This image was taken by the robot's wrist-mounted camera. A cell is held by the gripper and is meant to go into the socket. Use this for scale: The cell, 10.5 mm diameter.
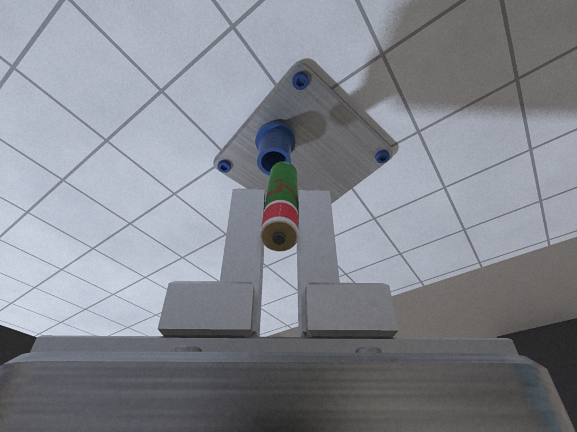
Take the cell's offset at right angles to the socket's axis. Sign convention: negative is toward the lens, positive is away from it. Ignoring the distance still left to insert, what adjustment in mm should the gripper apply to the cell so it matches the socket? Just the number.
1.5
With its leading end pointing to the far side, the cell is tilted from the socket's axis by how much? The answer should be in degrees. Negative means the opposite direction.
+13.7
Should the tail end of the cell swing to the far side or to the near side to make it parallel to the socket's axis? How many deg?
far side, 13.7 degrees
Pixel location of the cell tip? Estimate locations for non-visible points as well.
(283,173)
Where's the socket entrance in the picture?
(274,162)
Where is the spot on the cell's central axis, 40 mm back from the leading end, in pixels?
(279,228)
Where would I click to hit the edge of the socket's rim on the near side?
(274,151)
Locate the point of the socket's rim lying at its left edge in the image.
(261,161)
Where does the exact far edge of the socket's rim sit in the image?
(273,172)
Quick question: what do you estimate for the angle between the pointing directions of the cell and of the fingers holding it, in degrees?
23.0 degrees
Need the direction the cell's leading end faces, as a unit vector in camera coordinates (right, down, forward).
[0.02, -0.51, 0.86]
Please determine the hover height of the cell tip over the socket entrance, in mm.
9.4 mm
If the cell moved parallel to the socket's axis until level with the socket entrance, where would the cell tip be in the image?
(284,160)
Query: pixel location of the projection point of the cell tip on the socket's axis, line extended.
(273,175)
